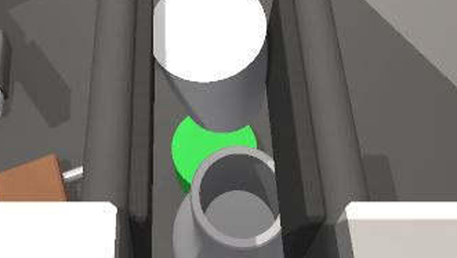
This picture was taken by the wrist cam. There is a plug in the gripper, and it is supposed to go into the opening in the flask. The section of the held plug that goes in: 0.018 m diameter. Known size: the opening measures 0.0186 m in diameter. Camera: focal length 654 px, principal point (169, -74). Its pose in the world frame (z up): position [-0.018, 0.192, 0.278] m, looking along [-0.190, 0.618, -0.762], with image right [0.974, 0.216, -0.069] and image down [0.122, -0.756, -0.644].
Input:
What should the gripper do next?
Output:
Tilt the plug's rear end 6° right and 2° farther from the camera, pivoting on its leading end. Move the plug 4 mm right and 7 mm closer to the camera. Then push it straight in.
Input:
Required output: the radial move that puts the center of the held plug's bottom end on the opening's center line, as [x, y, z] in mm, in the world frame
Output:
[4.8, -6.6, 0.0]
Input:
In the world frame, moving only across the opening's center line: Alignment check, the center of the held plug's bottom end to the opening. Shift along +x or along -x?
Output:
+x
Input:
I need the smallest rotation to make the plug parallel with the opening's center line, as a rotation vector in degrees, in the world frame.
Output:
[-3, 5, 0]
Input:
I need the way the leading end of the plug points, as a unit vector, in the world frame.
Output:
[0.09, 0.05, -0.99]
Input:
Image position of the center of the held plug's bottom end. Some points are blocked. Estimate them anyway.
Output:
(223, 93)
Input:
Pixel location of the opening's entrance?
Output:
(240, 194)
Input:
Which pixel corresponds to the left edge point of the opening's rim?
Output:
(199, 192)
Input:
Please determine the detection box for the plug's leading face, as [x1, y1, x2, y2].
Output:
[182, 56, 264, 133]
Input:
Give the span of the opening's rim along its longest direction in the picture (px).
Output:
86 px
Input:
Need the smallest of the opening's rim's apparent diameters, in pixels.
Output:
82 px
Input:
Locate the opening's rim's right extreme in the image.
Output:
(282, 196)
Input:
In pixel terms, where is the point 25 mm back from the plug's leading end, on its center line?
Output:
(206, 28)
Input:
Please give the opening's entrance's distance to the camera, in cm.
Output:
15.9 cm
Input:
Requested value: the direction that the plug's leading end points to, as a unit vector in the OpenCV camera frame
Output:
[0.17, 0.61, 0.77]
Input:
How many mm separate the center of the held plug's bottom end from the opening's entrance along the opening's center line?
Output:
35 mm
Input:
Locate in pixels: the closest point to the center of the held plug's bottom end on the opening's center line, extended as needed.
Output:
(243, 130)
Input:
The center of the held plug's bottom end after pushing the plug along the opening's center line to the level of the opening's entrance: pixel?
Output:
(224, 161)
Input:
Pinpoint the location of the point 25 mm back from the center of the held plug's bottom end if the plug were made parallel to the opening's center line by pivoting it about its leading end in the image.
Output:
(222, 23)
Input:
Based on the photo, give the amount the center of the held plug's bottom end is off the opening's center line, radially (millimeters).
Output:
8 mm
